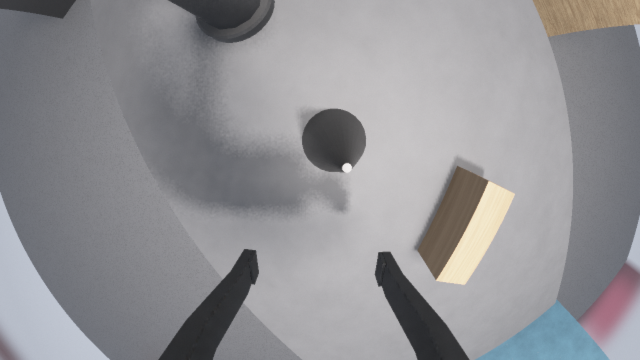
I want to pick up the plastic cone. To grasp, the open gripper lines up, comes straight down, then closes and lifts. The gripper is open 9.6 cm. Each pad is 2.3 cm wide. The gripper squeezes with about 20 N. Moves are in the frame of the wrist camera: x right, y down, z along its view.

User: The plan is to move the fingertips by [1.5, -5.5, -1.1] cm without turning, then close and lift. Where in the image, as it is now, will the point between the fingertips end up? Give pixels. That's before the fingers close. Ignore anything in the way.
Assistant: [337, 197]

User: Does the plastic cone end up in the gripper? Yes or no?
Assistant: No

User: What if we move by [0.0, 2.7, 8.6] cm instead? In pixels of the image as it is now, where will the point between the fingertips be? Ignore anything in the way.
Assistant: [317, 260]

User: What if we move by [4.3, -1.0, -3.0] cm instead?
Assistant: [379, 263]

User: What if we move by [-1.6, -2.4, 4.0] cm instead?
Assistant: [300, 225]

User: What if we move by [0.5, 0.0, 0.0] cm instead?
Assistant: [323, 264]

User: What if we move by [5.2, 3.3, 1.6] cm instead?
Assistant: [374, 290]

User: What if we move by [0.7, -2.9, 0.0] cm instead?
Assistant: [326, 229]

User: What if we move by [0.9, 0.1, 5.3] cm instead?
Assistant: [326, 246]

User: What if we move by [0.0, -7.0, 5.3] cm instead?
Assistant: [317, 177]
